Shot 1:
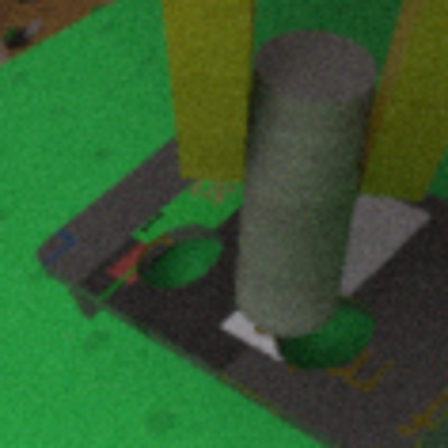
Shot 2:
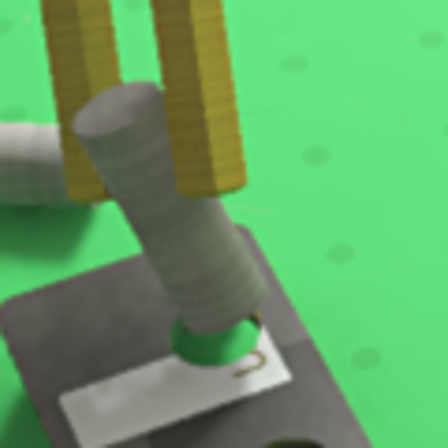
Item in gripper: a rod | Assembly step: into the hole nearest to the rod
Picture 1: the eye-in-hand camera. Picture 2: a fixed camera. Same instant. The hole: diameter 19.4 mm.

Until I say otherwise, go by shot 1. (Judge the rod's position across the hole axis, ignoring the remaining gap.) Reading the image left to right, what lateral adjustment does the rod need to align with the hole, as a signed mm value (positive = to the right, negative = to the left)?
+4.2 mm
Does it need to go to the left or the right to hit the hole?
right
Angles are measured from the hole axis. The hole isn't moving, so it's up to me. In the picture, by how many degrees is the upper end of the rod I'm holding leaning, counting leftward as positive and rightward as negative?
-19°
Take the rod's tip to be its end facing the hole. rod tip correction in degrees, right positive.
19
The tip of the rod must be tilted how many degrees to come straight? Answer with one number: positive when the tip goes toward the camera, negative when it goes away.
+8°
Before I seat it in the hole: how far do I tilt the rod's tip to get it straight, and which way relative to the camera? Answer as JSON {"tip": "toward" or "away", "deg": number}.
{"tip": "toward", "deg": 8}
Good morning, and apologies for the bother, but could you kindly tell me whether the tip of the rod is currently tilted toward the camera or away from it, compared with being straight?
Away
